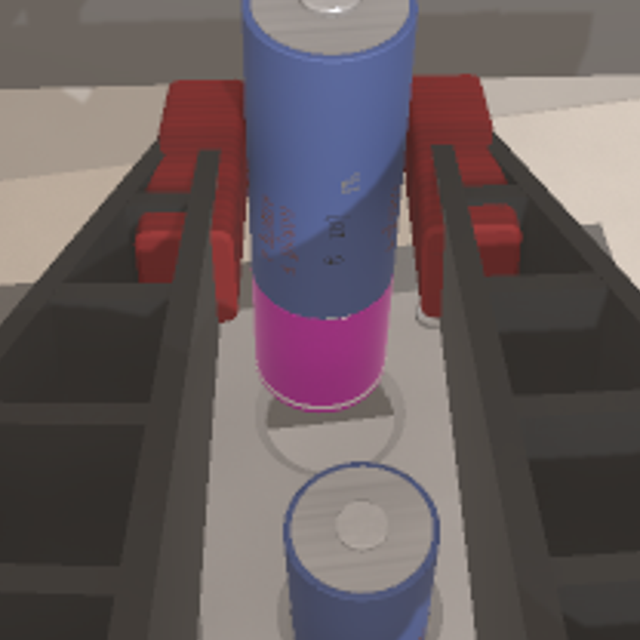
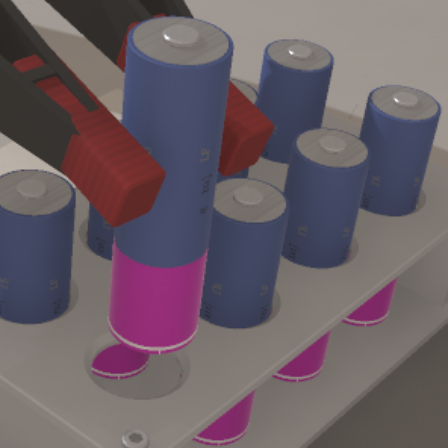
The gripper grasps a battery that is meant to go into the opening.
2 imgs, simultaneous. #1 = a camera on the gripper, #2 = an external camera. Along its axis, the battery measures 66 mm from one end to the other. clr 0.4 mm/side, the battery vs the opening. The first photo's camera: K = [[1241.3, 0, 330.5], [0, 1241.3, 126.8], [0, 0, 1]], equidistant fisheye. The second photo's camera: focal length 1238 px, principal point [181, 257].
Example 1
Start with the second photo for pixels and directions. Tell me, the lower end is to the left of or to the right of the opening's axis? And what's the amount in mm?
2.3 mm right
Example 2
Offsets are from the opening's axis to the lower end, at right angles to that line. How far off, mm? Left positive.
-2.3 mm
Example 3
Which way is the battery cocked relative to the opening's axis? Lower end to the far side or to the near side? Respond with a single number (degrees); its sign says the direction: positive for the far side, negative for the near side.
2
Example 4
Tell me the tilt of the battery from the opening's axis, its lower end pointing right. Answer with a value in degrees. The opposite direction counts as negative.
1
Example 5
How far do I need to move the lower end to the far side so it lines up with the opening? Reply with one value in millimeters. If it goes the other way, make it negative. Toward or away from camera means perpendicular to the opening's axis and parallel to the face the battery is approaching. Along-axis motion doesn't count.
0.5
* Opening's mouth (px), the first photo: [330, 412]
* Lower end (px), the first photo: [320, 360]
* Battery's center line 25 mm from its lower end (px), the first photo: [323, 248]
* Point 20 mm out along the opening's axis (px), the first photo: [328, 335]
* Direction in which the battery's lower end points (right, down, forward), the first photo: [-0.02, 0.71, 0.71]
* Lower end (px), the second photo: [152, 324]
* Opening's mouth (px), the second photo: [137, 362]
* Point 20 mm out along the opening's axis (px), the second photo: [145, 287]
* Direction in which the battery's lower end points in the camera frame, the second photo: [-0.09, 0.78, 0.62]
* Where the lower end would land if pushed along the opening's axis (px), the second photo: [148, 365]
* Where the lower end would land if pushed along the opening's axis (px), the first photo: [321, 401]
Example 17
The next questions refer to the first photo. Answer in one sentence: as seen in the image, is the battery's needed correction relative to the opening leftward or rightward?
Its needed correction is rightward.
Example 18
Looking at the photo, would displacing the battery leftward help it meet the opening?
No
